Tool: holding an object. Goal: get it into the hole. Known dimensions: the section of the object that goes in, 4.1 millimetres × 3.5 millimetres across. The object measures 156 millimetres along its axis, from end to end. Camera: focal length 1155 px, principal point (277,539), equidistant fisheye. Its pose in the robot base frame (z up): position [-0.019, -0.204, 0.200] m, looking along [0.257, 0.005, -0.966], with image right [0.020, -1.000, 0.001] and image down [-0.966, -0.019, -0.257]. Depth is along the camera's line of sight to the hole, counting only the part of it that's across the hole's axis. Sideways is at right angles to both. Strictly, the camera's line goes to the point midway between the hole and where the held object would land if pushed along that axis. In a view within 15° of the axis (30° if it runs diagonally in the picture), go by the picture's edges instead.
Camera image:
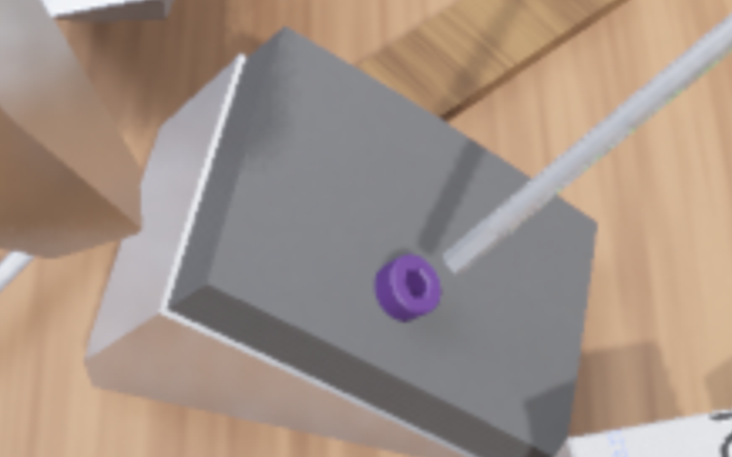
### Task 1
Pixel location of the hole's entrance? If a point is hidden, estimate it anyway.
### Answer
(417,283)
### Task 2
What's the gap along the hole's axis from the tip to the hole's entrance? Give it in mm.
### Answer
8.4 mm
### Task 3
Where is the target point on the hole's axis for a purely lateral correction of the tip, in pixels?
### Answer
(451,268)
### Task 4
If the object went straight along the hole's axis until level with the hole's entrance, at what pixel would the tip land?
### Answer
(418,280)
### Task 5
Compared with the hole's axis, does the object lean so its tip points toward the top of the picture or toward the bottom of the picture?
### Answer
down
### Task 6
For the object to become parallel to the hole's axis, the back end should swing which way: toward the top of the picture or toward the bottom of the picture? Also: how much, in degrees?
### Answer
14° down
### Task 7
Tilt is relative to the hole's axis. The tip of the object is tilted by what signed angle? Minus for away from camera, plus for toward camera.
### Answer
+17°
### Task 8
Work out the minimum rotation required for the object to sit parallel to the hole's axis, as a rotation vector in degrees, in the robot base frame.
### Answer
[-6, -18, -11]
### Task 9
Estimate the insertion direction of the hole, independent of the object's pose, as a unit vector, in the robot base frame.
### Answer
[0.11, 0.51, -0.85]
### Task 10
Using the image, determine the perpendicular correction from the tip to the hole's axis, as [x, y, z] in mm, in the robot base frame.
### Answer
[-0.6, 0.0, -0.1]
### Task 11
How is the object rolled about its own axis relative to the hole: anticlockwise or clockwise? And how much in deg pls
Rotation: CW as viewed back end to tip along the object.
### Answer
Can't tell exactly from this view: somewhere between 31° clockwise and 10° anticlockwise. I'd look again from closer, or from another side.
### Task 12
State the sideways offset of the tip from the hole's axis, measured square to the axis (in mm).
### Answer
0.6
